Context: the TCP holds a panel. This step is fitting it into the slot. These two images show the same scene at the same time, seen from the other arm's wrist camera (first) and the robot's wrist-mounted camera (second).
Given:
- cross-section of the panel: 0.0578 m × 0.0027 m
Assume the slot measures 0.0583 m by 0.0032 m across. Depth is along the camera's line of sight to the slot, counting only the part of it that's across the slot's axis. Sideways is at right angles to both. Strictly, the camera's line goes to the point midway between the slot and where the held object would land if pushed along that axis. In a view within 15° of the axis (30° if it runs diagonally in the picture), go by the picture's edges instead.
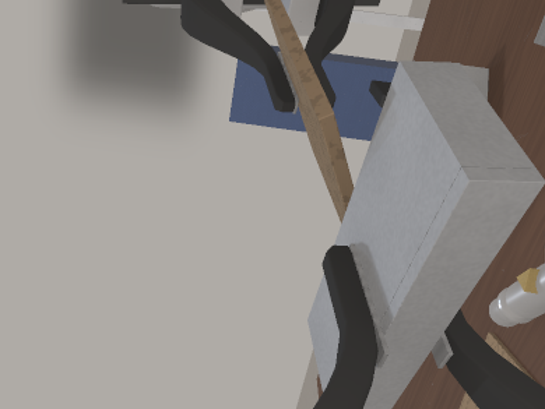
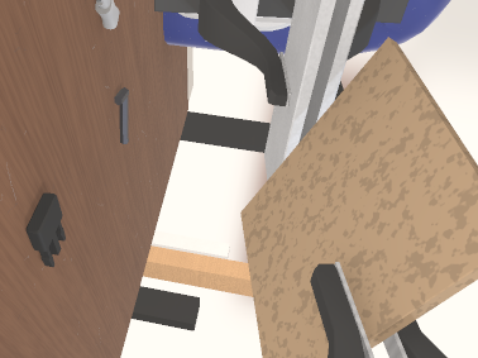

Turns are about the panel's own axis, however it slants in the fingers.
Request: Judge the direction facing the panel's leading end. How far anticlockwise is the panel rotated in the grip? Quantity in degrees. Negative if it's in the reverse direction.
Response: +27
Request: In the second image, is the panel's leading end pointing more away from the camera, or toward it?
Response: Away
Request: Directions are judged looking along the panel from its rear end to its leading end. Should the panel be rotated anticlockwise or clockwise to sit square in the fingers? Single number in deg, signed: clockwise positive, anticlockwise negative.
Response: -27
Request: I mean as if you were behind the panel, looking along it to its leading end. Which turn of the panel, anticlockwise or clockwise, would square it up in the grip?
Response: Anticlockwise
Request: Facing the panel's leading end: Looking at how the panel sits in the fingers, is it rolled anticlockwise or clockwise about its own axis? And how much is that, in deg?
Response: 27 degrees anticlockwise
